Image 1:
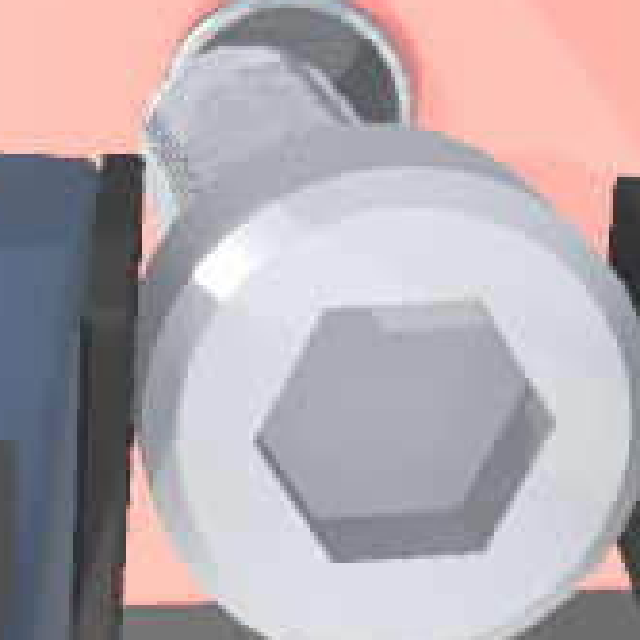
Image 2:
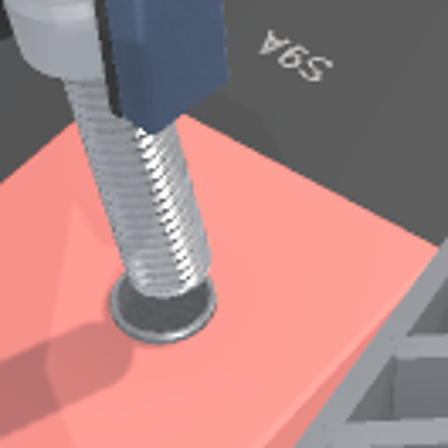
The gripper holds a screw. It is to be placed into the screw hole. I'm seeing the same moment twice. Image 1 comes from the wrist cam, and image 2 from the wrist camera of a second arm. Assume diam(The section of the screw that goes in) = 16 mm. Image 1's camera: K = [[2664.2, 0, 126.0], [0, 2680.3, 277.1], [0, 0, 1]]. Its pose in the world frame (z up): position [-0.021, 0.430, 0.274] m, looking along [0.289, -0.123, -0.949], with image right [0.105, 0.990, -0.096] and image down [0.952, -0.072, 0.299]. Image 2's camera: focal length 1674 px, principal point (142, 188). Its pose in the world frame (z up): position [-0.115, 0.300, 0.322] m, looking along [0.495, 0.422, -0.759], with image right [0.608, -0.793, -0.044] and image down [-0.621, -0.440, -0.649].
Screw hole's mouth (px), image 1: (287, 117)
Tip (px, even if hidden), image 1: (244, 149)
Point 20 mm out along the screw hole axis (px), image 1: (297, 186)
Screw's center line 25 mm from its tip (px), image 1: (286, 223)
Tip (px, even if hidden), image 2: (169, 266)
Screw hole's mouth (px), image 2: (162, 295)
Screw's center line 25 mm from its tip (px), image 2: (140, 170)
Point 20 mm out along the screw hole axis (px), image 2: (152, 224)
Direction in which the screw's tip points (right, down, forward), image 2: [0.21, 0.68, 0.70]
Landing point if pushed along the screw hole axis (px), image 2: (175, 306)
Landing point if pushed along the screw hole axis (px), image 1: (241, 111)

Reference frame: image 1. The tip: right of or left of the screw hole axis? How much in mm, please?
Left, 3.6 mm

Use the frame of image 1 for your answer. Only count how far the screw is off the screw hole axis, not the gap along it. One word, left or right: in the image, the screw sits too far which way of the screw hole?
left

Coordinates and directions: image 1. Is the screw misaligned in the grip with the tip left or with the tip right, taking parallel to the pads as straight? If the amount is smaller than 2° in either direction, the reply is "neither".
Left

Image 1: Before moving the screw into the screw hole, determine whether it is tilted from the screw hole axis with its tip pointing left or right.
Left

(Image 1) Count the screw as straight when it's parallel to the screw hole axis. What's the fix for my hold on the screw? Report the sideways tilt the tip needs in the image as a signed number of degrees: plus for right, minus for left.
5.1°

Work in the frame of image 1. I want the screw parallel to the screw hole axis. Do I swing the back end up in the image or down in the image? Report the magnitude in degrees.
Down, 3.8°

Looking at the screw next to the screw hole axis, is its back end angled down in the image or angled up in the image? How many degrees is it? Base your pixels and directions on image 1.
Up, 3.8°
